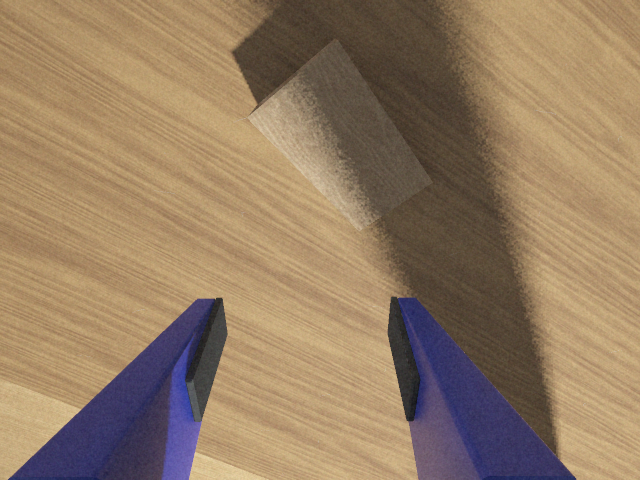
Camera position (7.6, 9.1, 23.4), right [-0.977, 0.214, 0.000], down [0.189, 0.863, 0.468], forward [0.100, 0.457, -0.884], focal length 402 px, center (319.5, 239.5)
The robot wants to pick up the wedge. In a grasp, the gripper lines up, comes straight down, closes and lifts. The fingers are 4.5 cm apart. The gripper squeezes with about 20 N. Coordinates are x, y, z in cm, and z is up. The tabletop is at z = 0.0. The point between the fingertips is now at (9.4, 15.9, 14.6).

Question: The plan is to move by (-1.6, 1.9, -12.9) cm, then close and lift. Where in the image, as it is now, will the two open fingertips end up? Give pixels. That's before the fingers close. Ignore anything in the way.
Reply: (309, 194) and (387, 193)

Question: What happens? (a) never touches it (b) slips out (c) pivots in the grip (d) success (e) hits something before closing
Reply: b
